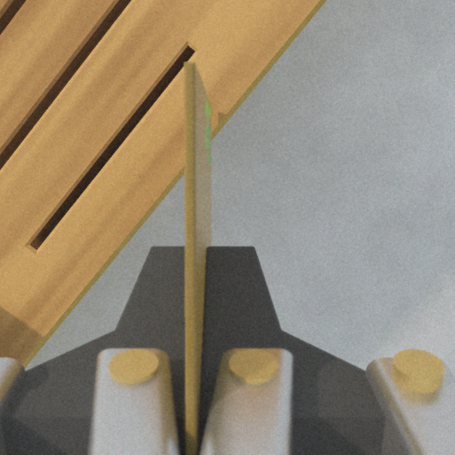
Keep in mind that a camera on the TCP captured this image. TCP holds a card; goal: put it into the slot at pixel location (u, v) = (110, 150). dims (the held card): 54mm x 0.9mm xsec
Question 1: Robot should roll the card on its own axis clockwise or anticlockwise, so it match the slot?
clockwise
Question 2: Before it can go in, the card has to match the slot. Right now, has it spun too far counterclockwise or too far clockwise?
counterclockwise
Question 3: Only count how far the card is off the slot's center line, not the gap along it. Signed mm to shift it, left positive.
21.0 mm
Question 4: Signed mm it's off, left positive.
-21.0 mm
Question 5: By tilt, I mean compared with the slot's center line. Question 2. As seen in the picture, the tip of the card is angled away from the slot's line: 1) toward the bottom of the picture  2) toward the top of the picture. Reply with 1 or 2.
1
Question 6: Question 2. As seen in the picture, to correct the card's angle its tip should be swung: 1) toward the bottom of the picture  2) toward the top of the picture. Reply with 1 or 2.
2
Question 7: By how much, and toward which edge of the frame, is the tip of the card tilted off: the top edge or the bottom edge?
5° toward the bottom edge
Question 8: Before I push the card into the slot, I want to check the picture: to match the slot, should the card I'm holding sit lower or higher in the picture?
higher
